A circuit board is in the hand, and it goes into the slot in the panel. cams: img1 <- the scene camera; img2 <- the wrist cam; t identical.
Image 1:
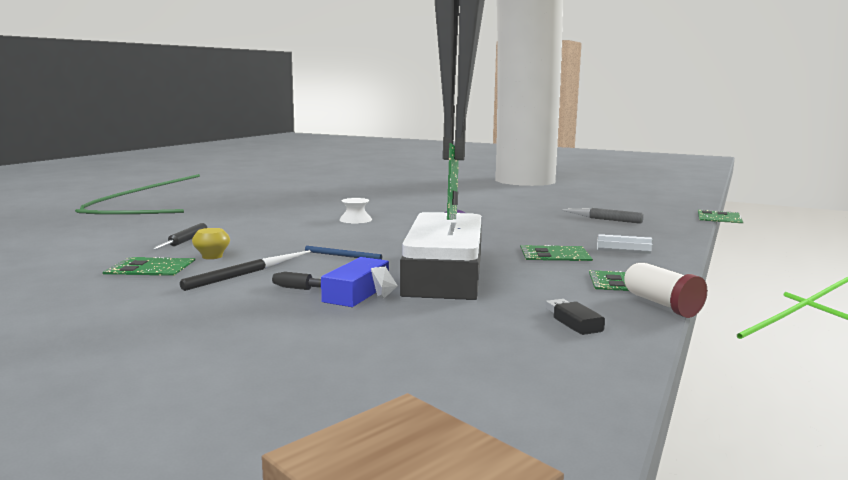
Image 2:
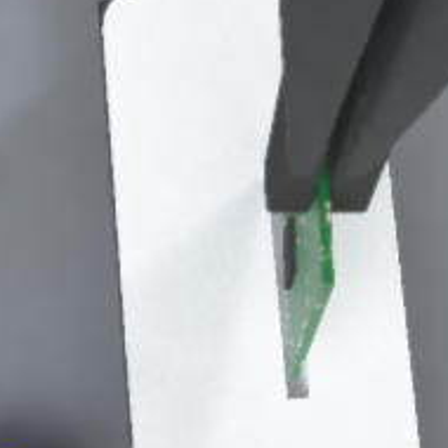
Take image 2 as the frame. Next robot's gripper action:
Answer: Tilt the circuit board's rear end 11° toward the bottom of the picture, pivoting on its lower end. Turn it 4° anticlockwise, as seen from its rear end. Shift the circuit board 1.1 mm toward the bottom of the picture. Then guide it straight in.
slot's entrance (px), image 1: (451, 228)
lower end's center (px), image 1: (451, 219)
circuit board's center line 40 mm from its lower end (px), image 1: (453, 160)
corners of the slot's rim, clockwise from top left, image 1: (451, 222), (456, 222), (452, 235), (446, 235)
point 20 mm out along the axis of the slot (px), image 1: (452, 199)
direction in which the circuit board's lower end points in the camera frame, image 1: [-0.03, 1.00, 0.05]
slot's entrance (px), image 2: (286, 276)
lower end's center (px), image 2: (288, 265)
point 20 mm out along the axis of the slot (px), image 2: (300, 260)
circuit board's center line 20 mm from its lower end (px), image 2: (300, 222)
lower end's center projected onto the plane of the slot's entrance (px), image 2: (285, 270)
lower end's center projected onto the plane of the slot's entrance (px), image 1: (451, 228)
